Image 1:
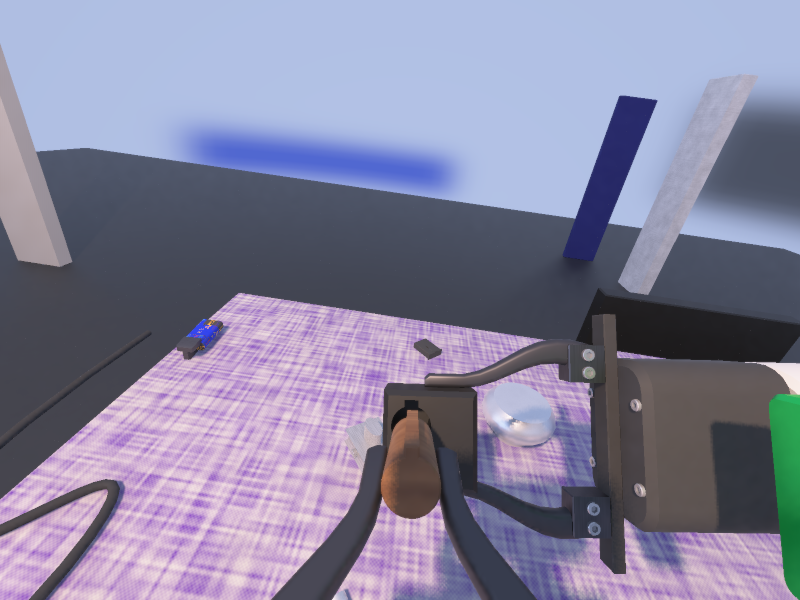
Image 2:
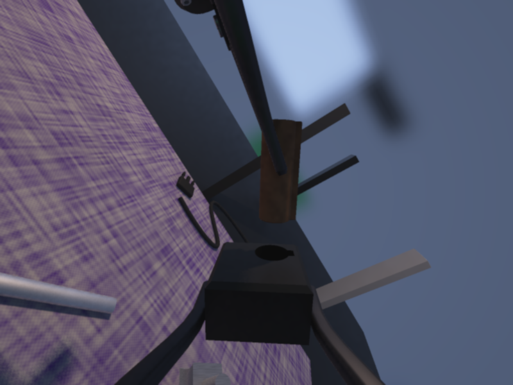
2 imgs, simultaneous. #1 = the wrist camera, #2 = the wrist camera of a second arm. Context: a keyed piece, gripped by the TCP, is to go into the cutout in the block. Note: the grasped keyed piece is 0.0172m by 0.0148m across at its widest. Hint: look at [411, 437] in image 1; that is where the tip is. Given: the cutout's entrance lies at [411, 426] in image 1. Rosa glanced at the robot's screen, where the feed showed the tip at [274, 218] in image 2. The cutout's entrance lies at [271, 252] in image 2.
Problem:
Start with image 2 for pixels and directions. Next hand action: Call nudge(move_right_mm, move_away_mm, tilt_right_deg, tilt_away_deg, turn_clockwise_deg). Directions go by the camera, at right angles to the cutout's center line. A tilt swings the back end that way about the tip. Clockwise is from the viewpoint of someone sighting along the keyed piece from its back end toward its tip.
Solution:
nudge(-0.5, 0.4, 0, 0, 0)
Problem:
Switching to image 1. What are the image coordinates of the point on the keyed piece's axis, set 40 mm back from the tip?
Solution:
[411, 480]
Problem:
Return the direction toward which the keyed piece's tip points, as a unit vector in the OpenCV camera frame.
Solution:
[0.04, 0.11, 0.99]
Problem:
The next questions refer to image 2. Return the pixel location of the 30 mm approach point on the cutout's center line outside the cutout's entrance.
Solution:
[274, 192]
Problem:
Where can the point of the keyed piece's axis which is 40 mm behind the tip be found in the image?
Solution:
[278, 131]
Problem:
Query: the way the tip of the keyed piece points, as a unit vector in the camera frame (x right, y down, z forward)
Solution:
[-0.03, 0.98, 0.20]
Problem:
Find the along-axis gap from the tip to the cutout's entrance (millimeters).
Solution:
17.6 mm
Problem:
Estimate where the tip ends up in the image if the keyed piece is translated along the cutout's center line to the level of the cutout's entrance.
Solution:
[272, 252]
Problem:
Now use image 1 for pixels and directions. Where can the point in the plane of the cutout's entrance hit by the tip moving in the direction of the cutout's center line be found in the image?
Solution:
[412, 425]
